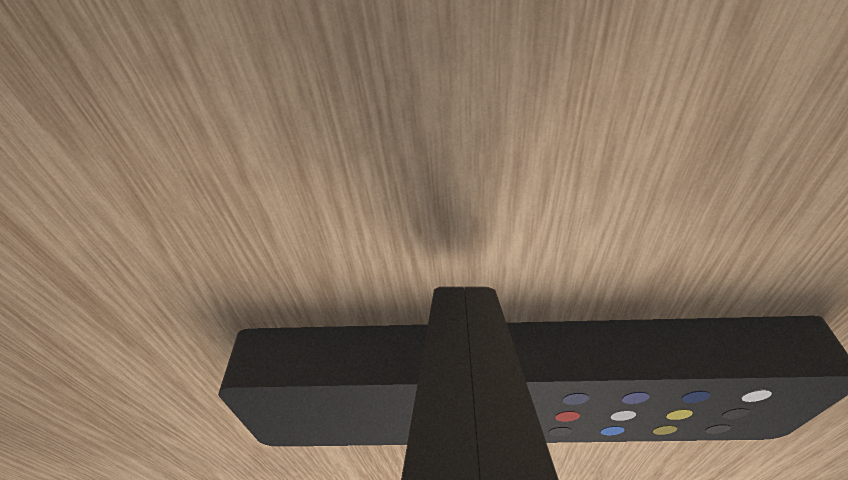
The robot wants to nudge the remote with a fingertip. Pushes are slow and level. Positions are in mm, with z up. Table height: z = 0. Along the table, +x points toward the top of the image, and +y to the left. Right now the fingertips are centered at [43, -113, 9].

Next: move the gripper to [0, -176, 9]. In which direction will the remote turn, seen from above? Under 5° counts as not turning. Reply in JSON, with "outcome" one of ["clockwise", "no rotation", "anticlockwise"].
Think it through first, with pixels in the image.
The push goes from [462, 296] to [663, 380].
In the image, it goes mostly right.
The center of mass is at [521, 387].
The push's line passes above the center of mass.
Pushing right, above the center of mass, turns it clockwise.
Answer: {"outcome": "clockwise"}
